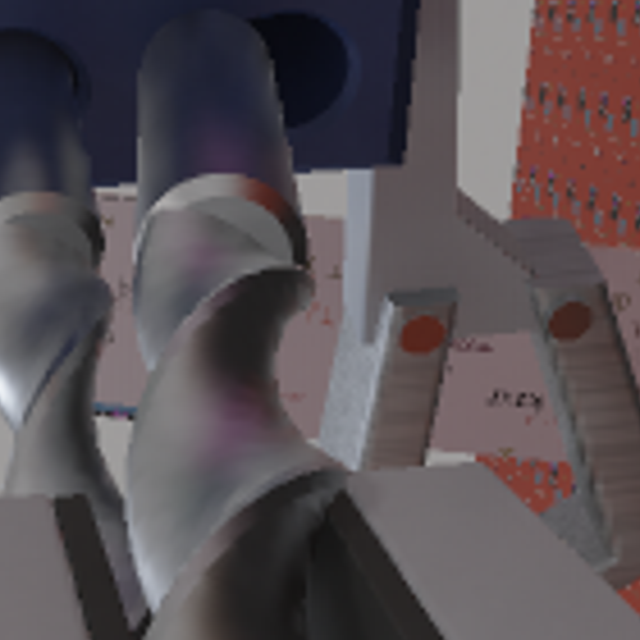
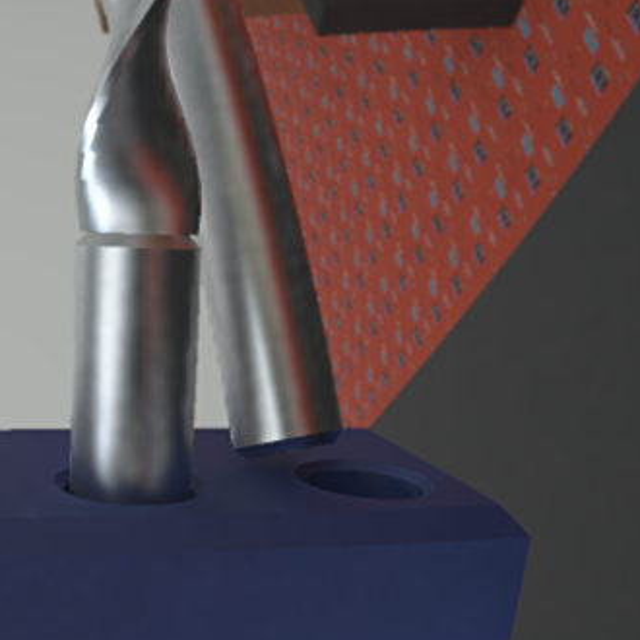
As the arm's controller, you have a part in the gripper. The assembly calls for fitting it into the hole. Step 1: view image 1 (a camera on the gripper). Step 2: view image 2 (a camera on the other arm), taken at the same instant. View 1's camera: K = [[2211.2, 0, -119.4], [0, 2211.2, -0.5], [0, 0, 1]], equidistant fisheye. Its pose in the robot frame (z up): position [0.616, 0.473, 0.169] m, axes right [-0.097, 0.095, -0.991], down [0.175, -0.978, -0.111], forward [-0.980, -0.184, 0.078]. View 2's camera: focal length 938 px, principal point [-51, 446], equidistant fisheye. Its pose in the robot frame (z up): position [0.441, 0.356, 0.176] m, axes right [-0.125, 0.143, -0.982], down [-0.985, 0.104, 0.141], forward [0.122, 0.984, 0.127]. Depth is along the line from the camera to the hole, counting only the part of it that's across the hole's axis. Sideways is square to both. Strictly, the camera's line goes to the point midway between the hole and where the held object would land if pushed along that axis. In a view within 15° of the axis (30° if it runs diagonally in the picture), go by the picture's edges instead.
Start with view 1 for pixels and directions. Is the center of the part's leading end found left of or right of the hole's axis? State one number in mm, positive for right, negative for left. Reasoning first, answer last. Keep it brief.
Leading end at [206, 70], hole at [282, 78]
Gap along the axis ≈ 1.9 mm
Pushed straight in, it lands at [202, 57]
Its miss has a component of 70.1 px left
Scale that way ≈ 12.62 px/mm
Offset = 70.1 / 12.62 = 5.6 mm
Final answer: -5.6

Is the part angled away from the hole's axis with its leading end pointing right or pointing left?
Right

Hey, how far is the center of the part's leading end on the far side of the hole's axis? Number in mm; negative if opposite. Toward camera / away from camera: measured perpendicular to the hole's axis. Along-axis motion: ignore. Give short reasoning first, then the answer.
View 1: leading end at [206, 70], hole at [282, 78]
View 2: leading end at [290, 451], hole at [364, 477]
Let g be the gap along the axis, d the offset away from view 1's camera, and s the offset to the right in view 1
s ≈ -5.6 mm
In view 1 it looks -2.6 mm out along the axis: 0.58 g + 0.81 d + 0.02 s = -2.6
In view 2 it looks 1.6 mm out along the axis: 0.97 g - 0.18 d + 0.18 s = 1.6
Solving: g = 1.9 mm, d = -4.4 mm
Final answer: -4.4

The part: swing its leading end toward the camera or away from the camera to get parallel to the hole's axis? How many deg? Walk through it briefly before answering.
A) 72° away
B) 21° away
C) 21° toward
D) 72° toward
Leading end at [206, 70]
50 mm back along its center line: [224, 284]
If it were straight, that would be at [336, 523]
The difference has a component of 222.5 px toward the camera
At about 12.43 px/mm, that's 222.5 / 12.43 = 17.9 mm
Its tail end leans asin(17.9 / 50) = 21° that way, so its leading end points away from the camera
Final answer: C
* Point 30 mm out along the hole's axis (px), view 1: [363, 317]
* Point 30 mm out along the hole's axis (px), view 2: [384, 136]
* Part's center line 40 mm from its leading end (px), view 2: [199, 46]
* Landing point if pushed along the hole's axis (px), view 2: [288, 471]
